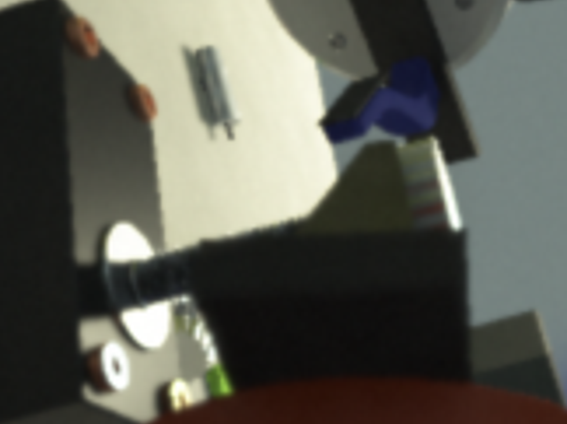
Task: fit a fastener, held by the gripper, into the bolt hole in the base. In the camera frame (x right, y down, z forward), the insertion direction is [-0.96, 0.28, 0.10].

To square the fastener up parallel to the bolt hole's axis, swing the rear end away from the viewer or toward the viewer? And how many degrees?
1.8 degrees toward
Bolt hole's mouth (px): [139, 284]
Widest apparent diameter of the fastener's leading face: 52 px
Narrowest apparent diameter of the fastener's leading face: 19 px
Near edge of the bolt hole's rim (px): [127, 287]
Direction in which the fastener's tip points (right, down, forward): [-0.96, 0.25, 0.07]
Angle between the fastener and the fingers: 98.2 degrees
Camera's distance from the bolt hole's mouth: 14.9 cm
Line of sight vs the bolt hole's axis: 68.0 degrees
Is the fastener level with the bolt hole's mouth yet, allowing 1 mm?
Yes
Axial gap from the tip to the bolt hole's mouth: 0.3 mm
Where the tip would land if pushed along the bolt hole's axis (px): [138, 284]
